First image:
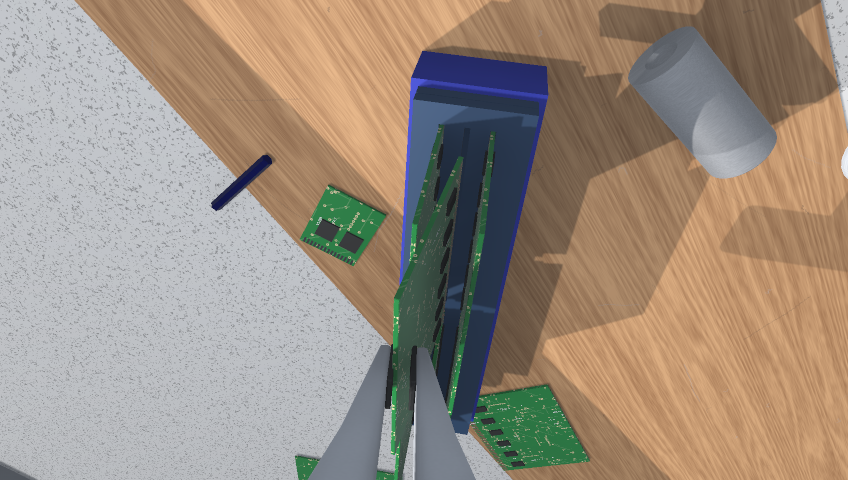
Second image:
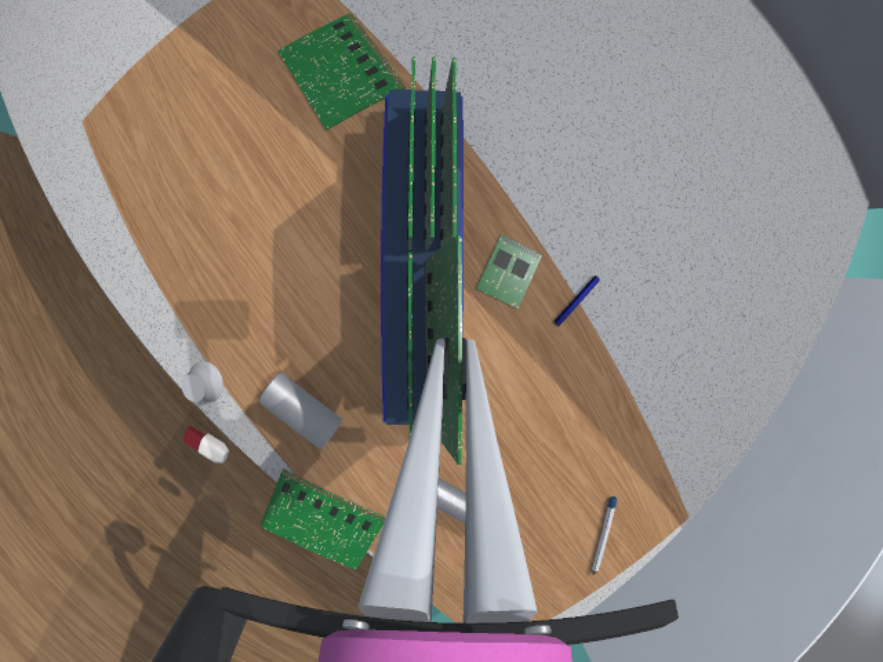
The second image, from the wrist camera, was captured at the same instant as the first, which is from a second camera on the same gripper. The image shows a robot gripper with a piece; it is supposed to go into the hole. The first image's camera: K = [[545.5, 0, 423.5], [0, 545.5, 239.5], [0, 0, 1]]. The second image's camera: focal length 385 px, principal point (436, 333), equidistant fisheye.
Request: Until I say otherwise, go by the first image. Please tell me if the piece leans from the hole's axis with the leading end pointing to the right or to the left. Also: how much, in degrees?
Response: 8° right

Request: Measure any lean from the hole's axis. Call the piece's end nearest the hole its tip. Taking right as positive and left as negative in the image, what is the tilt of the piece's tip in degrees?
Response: 8°

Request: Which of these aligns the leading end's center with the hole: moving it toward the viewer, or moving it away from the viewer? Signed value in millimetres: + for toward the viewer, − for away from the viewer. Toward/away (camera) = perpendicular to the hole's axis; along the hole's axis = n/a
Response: 0.1

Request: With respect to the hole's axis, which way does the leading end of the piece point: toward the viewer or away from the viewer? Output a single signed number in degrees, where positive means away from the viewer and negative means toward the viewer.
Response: -5

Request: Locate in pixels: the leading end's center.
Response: (449, 250)

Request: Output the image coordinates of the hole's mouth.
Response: (454, 225)

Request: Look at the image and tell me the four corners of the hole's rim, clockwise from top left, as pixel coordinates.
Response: (463, 131), (469, 132), (446, 299), (442, 298)

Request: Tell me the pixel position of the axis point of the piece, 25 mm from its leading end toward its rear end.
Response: (431, 296)

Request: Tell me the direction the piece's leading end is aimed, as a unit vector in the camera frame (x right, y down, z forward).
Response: [0.30, -0.66, 0.69]

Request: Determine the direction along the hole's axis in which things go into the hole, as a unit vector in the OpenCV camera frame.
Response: [0.15, -0.63, 0.76]

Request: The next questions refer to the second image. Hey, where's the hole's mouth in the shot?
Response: (426, 338)

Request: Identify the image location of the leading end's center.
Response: (427, 342)

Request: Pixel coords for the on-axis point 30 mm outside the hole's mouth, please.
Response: (428, 346)

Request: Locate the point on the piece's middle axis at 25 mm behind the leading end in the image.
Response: (437, 345)

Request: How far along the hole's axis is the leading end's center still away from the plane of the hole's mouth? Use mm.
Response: 15.6 mm

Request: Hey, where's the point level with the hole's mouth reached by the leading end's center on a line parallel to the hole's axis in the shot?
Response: (426, 338)

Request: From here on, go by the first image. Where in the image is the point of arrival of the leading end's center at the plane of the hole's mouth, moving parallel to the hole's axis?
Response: (454, 225)
